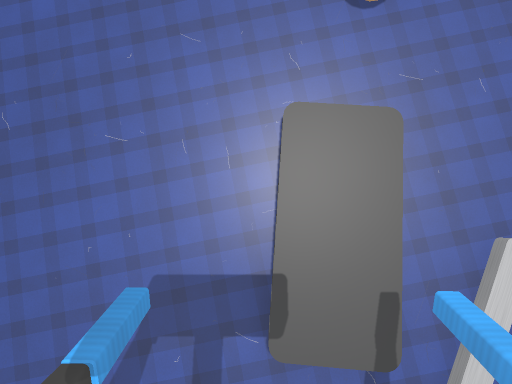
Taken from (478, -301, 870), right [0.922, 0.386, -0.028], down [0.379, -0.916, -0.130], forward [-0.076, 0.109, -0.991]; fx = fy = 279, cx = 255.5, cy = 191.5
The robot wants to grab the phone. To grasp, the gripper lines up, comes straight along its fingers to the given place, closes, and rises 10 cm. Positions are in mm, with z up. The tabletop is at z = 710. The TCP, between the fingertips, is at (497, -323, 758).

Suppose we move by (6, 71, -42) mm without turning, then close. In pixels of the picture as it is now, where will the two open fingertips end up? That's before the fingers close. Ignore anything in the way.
(242, 163) and (438, 163)

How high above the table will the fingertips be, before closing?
6 mm

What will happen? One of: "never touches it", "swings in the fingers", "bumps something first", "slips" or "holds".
holds
